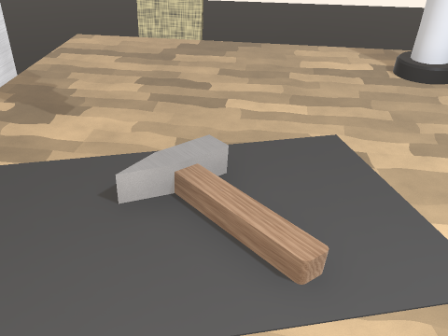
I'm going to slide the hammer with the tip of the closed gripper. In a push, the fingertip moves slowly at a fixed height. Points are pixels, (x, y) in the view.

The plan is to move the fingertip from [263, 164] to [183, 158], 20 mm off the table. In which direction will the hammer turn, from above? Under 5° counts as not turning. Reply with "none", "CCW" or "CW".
CCW
